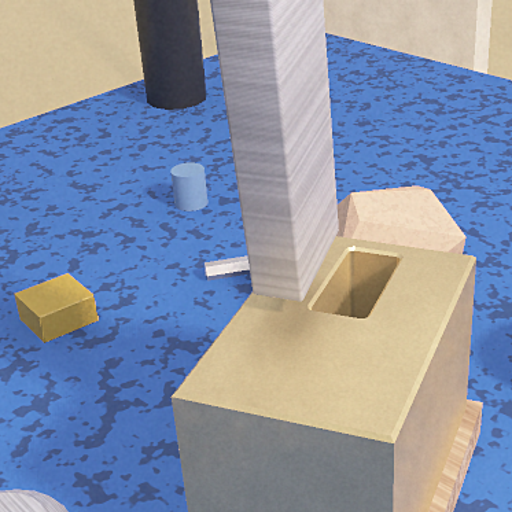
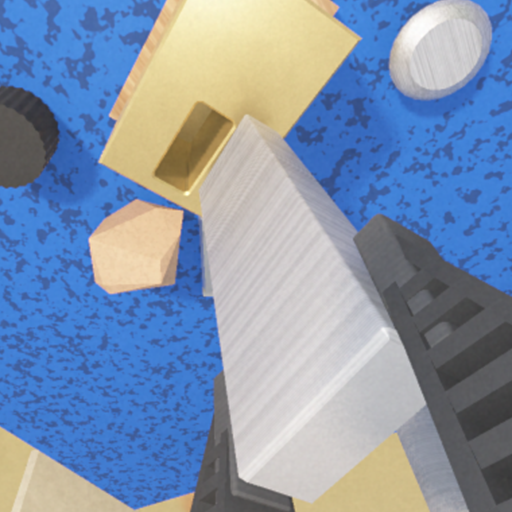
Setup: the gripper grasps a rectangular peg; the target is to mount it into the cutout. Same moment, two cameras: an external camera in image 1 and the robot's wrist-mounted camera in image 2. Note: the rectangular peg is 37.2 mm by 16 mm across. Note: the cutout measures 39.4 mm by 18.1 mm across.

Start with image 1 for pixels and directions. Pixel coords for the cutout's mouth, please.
x=357, y=280
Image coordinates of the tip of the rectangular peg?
x=297, y=263
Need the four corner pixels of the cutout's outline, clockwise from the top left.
x=349, y=247, x=401, y=254, x=365, y=317, x=309, y=308
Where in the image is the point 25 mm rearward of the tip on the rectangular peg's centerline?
x=290, y=196
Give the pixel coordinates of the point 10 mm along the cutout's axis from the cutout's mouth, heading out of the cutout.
x=356, y=253
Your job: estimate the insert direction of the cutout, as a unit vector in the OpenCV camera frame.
[0.04, 0.83, 0.55]
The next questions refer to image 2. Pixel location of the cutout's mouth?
x=192, y=151
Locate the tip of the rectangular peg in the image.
x=237, y=162
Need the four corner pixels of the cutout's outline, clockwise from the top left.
x=198, y=101, x=235, y=124, x=186, y=194, x=152, y=176
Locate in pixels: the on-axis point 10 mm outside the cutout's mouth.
x=191, y=161
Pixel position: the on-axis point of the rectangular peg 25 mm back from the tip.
x=245, y=184
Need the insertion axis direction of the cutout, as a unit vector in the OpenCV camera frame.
[0.03, -0.59, 0.81]
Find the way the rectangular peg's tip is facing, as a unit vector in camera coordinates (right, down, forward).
[-0.03, -0.48, 0.88]
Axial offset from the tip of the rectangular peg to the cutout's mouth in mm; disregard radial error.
8.7 mm
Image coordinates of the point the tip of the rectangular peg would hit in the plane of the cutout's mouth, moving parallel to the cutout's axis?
x=235, y=153
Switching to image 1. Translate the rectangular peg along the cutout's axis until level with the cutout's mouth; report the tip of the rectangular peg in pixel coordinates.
x=298, y=286
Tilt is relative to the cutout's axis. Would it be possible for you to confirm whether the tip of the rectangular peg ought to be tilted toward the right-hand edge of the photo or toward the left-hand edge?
It ought to be tilted toward the left-hand edge.
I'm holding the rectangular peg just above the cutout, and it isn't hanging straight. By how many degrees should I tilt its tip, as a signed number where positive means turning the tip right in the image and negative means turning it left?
-2°
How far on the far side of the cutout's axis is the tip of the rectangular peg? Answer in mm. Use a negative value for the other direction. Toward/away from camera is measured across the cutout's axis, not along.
-2.8
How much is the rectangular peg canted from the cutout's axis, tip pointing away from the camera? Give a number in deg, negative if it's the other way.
8
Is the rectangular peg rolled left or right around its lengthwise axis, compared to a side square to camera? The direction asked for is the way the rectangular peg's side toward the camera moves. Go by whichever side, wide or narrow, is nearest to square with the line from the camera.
Left
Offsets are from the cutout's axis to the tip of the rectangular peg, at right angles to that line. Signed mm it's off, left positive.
18.6 mm
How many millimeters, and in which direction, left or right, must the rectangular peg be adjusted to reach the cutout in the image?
18.6 mm, right
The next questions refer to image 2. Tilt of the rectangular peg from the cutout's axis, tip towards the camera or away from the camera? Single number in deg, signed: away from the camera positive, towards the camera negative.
7
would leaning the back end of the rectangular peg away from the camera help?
yes
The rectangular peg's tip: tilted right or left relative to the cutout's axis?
Left
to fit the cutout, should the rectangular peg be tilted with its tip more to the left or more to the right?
right
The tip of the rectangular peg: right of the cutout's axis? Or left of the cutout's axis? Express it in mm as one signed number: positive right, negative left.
18.7
